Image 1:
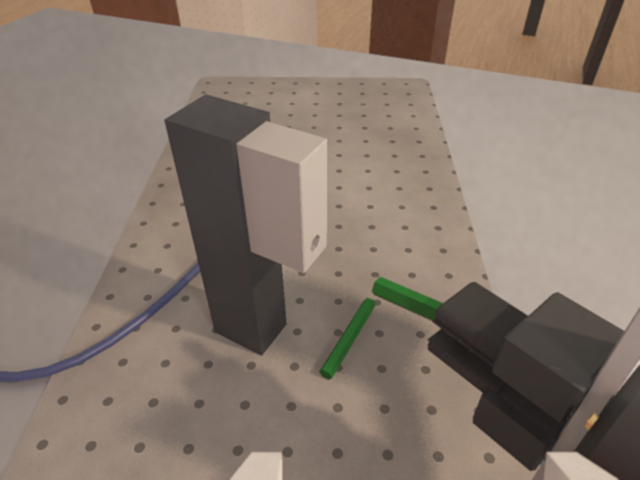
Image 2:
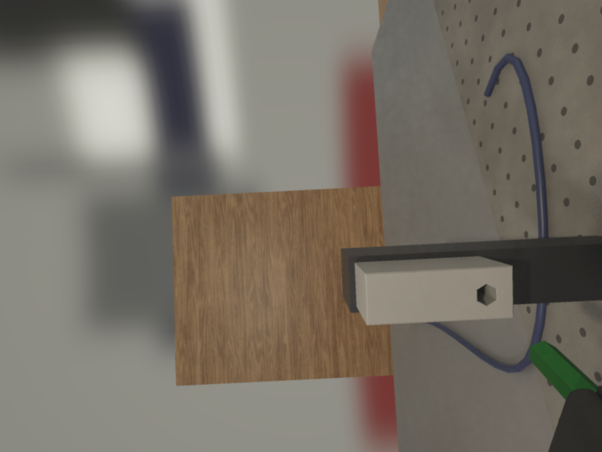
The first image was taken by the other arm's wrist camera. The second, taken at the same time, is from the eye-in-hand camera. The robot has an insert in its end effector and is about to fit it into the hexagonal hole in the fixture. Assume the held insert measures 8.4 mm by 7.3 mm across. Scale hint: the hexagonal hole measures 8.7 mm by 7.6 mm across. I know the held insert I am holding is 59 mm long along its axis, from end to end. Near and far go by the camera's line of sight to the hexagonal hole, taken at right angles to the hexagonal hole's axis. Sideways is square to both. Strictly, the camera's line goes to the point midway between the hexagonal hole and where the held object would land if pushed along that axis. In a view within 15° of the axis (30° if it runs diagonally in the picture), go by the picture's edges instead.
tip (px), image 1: (377, 285)
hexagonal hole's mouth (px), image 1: (315, 243)
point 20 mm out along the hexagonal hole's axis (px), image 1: (355, 258)
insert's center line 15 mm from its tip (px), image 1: (409, 299)
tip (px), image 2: (542, 353)
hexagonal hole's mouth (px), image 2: (487, 295)
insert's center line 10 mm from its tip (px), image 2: (560, 371)
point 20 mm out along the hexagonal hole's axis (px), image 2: (514, 308)
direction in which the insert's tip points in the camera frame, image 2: [0.10, -0.20, 0.97]
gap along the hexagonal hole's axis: 34.9 mm
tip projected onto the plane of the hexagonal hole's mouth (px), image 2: (487, 319)
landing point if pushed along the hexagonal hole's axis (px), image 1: (304, 256)
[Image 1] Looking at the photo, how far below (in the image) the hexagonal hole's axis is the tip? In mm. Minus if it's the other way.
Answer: 7.3
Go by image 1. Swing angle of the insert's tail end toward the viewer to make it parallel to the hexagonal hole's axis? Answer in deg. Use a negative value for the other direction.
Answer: -10
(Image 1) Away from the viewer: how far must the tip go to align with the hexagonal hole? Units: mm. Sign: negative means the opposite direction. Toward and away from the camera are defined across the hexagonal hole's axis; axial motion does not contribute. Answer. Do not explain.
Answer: 6.6
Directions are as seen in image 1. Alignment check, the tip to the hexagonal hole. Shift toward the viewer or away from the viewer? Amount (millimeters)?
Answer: 6.6 mm away
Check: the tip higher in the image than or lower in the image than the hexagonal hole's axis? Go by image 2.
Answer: lower
